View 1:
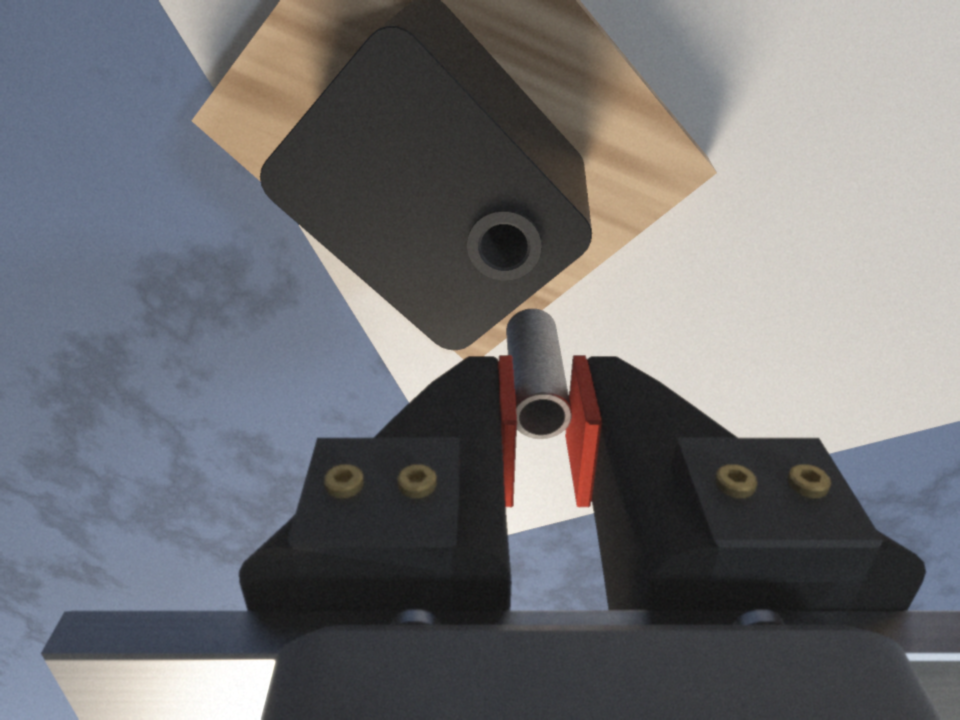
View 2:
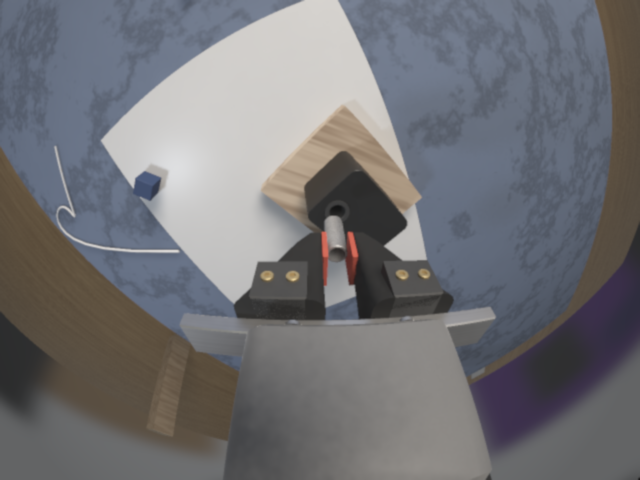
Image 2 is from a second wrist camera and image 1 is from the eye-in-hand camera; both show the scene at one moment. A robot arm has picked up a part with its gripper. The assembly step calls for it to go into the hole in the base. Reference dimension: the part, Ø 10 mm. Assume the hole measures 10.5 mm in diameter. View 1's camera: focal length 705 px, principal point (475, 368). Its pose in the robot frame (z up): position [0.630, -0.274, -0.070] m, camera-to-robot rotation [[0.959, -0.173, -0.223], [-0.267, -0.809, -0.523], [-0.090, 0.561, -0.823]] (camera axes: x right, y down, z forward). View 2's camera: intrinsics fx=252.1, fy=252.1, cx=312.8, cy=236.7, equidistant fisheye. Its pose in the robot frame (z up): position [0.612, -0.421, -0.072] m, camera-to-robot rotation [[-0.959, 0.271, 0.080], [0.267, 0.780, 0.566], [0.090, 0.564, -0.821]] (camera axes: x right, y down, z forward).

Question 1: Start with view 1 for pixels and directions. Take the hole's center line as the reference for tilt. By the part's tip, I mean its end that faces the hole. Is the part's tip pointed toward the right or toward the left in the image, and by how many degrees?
Toward the left, 5°
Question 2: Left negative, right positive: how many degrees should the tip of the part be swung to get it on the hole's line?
5°
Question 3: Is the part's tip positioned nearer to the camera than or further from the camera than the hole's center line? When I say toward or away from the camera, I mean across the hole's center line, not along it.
Further
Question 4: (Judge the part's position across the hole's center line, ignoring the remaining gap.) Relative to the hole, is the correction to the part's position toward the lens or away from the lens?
Toward the lens
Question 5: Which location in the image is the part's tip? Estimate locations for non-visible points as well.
(531, 330)
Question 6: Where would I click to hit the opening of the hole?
(504, 247)
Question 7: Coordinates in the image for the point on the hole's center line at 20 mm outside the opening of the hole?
(498, 289)
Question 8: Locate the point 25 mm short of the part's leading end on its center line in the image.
(540, 407)
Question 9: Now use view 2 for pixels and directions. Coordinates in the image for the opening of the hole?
(337, 212)
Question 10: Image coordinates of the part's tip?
(333, 223)
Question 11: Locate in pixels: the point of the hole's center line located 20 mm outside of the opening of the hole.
(343, 229)
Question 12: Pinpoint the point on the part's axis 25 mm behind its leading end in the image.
(336, 250)
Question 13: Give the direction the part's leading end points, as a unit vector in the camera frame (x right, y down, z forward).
[0.00, -0.57, 0.83]
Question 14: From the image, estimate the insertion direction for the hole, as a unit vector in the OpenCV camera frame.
[-0.09, -0.56, 0.82]
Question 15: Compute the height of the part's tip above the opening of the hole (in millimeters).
24 mm
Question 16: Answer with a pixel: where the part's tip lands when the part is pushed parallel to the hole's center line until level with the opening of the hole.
(327, 203)
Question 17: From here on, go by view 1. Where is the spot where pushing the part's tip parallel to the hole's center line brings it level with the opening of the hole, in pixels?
(533, 275)
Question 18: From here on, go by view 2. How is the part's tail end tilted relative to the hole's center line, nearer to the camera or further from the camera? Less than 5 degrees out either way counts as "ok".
ok
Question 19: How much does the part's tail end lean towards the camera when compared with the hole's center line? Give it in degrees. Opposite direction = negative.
2
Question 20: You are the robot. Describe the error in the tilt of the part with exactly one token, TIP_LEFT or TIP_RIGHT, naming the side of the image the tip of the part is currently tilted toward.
TIP_RIGHT
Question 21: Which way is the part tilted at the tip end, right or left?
Right
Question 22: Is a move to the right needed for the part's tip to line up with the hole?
Yes
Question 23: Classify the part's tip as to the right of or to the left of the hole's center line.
Left
